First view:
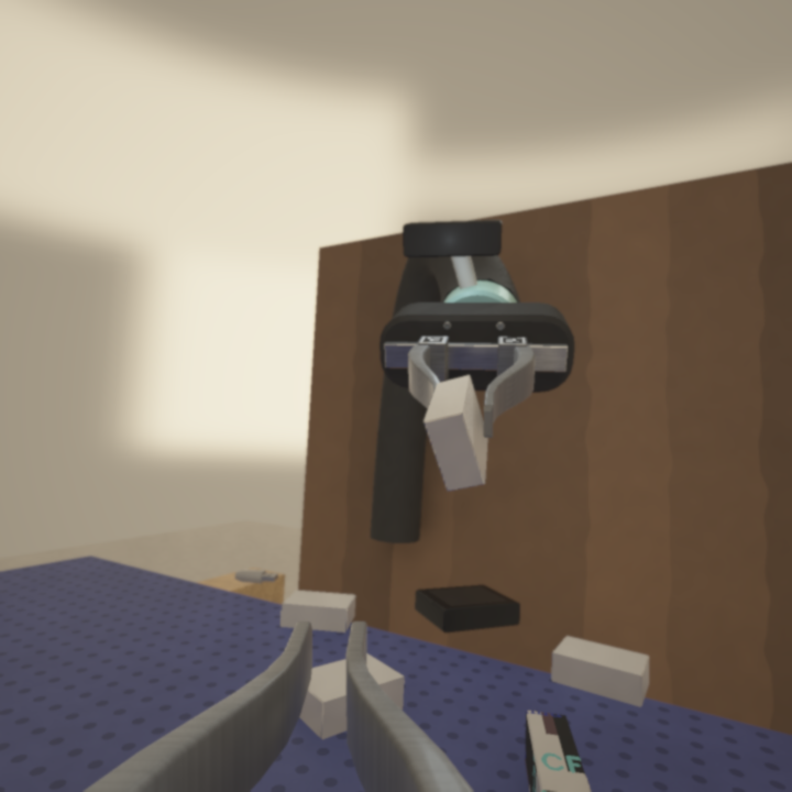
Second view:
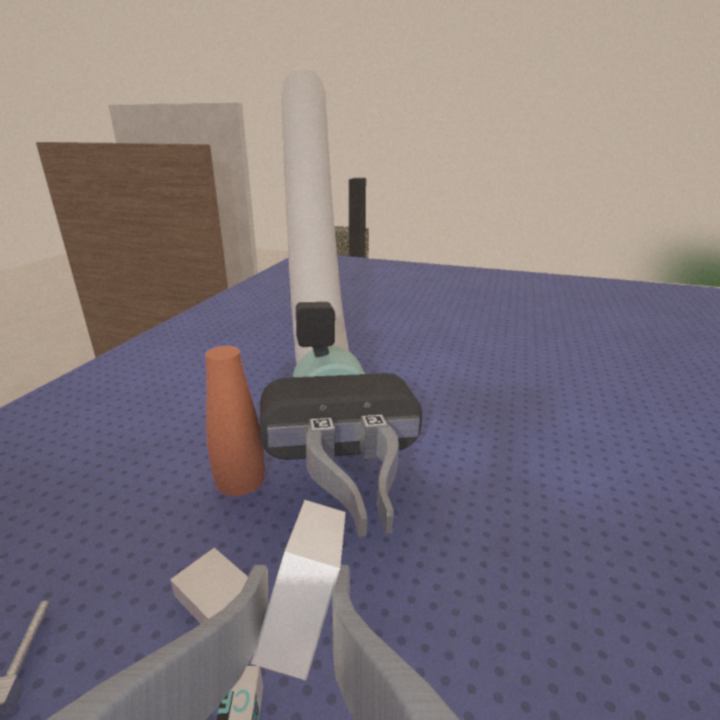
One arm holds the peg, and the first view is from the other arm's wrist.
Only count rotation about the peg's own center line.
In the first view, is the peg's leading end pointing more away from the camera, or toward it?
Toward

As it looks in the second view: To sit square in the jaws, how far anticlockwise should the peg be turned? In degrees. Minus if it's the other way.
17

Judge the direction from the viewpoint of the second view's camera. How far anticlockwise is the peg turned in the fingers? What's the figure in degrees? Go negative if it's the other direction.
-17

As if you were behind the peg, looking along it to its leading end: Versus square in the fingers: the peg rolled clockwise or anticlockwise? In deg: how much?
Clockwise, 17°
